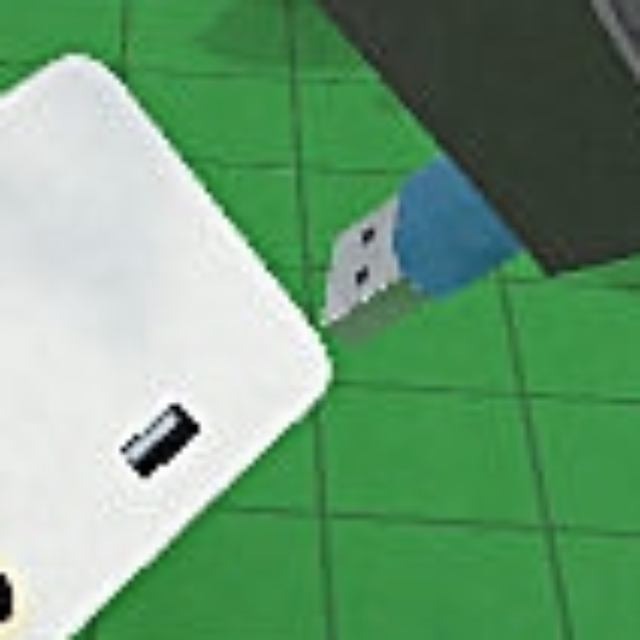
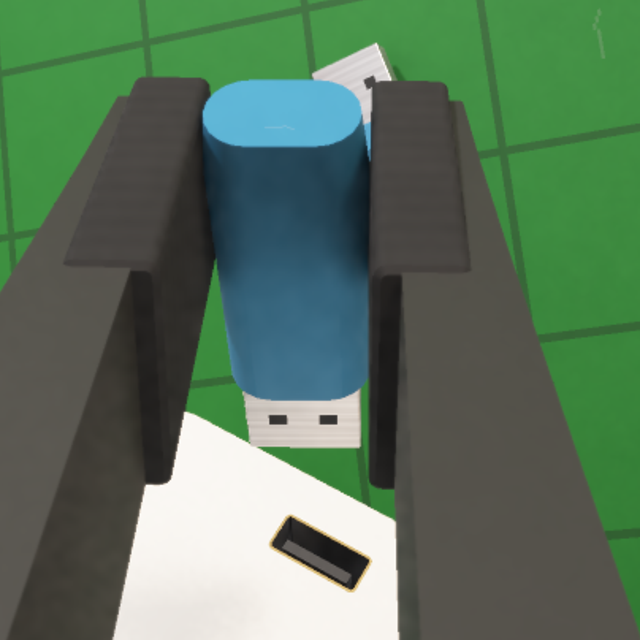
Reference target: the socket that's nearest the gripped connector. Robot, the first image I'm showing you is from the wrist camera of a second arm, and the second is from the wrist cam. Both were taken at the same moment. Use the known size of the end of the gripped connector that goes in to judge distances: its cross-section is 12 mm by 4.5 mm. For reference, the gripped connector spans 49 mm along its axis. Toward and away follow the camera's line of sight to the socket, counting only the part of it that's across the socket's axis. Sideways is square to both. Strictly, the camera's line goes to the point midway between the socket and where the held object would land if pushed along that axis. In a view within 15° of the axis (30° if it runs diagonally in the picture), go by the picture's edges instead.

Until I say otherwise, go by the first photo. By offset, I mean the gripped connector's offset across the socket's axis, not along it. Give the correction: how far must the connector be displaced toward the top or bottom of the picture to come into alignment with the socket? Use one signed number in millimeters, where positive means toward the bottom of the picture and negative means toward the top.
+2.3 mm

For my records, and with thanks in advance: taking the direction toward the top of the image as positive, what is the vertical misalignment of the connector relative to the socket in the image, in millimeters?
+2.3 mm

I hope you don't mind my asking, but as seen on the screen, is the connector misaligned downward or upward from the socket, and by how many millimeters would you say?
Upward, 2.3 mm

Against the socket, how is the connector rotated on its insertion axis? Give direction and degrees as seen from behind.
Anticlockwise 29°

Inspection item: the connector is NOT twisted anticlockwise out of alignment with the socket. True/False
False

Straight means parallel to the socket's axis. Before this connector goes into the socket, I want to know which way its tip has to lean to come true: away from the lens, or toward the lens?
Away from the lens

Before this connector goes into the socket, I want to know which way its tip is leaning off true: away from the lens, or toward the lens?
Toward the lens

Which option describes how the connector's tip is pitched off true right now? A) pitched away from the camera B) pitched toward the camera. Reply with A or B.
B
